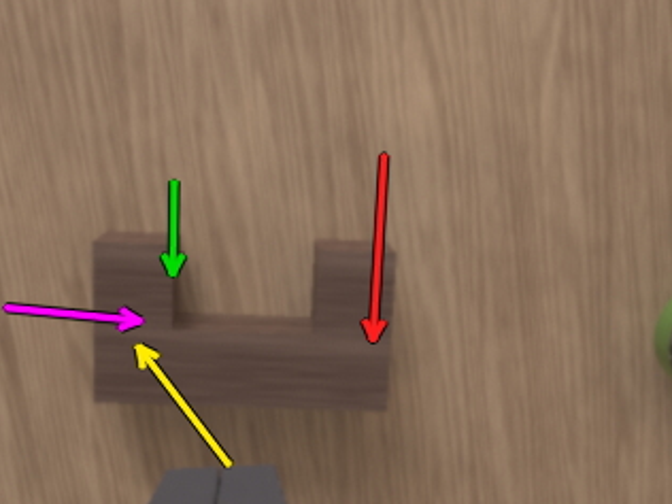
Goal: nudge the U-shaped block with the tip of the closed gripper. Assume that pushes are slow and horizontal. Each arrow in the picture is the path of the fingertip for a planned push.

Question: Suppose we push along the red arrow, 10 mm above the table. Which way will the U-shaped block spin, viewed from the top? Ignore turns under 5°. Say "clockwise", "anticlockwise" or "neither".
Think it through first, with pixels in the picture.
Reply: The push goes from (384, 156) to (373, 339).
In the picture, it goes mostly down.
The center of mass is at (244, 331).
The push's line passes right of the center of mass.
Pushing down, right of the center of mass, turns it clockwise.
Answer: clockwise
